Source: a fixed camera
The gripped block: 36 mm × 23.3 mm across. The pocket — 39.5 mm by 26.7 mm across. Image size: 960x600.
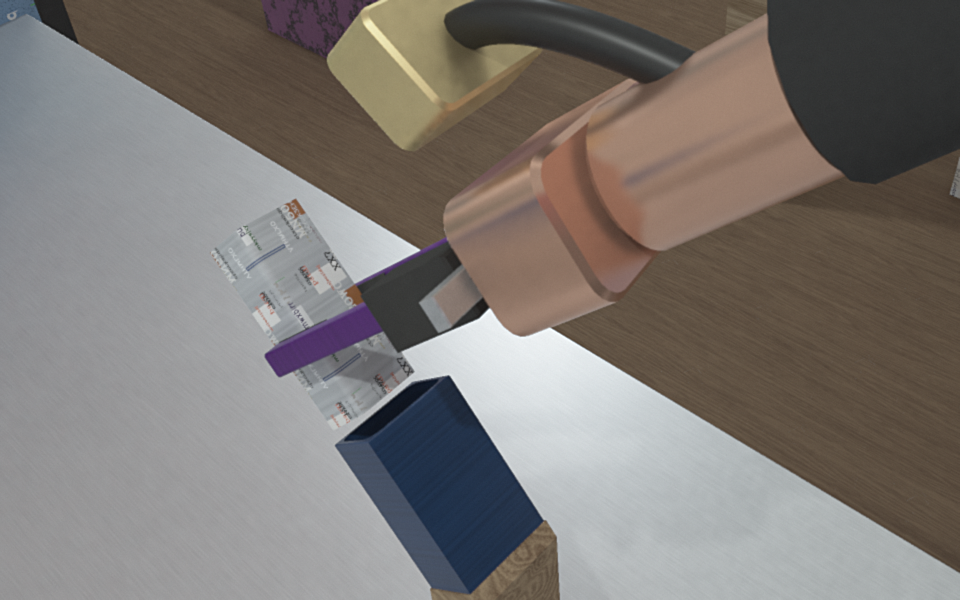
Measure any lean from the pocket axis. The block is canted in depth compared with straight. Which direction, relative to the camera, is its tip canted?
Toward the camera

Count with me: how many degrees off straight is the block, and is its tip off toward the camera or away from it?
6 degrees, toward the camera.

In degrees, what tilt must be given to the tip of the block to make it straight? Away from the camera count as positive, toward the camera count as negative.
+6°

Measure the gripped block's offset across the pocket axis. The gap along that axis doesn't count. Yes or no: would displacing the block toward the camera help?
Yes

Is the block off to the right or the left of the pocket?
It's off to the left.

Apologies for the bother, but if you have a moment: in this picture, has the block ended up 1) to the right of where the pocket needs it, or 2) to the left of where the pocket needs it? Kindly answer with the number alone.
2

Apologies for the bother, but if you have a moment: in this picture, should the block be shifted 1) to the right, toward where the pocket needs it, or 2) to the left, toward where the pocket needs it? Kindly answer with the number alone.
1
